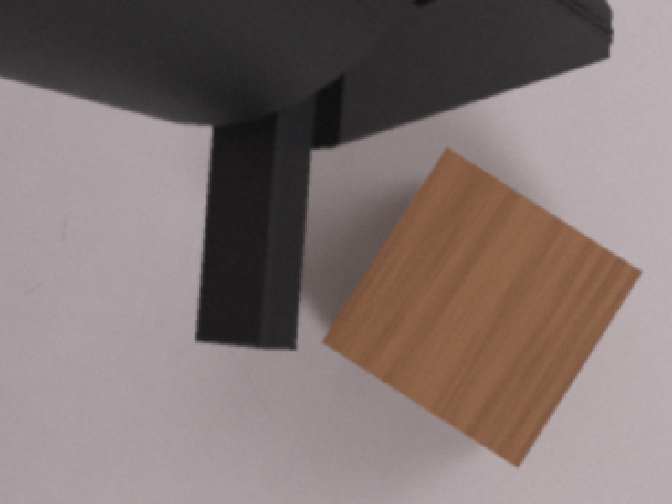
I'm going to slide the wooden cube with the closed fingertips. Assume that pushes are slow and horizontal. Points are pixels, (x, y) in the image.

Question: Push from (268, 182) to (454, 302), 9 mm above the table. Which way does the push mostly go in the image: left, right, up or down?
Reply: right

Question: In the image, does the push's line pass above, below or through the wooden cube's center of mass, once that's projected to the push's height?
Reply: Through it

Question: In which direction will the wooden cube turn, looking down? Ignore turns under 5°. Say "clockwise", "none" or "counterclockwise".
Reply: none
